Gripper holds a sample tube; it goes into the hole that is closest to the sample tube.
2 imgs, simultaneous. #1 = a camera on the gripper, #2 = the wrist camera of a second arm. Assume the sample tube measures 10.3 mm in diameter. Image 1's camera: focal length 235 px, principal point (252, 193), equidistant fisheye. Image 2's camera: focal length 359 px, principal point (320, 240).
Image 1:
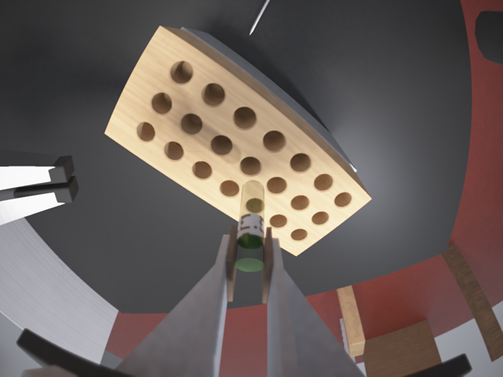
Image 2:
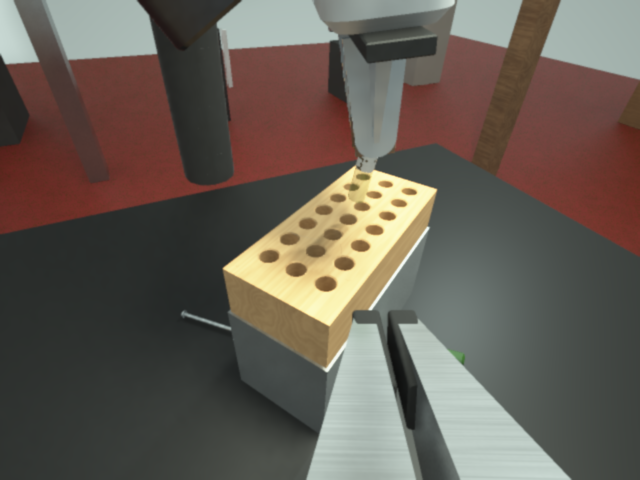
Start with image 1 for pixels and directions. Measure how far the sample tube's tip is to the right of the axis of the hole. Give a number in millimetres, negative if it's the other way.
2

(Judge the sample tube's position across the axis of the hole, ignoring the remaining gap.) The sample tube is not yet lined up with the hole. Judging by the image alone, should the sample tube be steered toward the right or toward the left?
Toward the left

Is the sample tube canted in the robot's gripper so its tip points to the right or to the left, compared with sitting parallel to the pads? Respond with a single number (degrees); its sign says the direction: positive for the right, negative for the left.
-1

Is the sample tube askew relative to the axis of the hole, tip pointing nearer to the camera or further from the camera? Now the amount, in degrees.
9° nearer

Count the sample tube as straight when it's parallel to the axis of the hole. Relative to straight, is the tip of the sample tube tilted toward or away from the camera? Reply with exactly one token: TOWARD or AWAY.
TOWARD

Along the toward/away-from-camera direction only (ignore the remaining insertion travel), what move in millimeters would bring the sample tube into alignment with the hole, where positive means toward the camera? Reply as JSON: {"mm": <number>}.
{"mm": 4}
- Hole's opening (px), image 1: (250, 166)
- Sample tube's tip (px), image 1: (253, 187)
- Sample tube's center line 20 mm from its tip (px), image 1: (251, 221)
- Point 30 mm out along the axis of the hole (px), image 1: (247, 202)
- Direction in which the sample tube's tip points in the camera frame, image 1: [0.03, -0.70, 0.72]
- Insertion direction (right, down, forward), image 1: [0.03, -0.57, 0.82]
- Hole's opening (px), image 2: (348, 219)
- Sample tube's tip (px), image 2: (355, 198)
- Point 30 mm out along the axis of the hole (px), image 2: (352, 175)
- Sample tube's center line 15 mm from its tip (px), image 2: (362, 176)
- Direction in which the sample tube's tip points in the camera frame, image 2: [-0.18, 0.78, 0.60]
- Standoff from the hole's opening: 13 mm
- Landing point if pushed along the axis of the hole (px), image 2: (354, 217)
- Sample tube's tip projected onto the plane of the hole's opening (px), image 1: (253, 173)
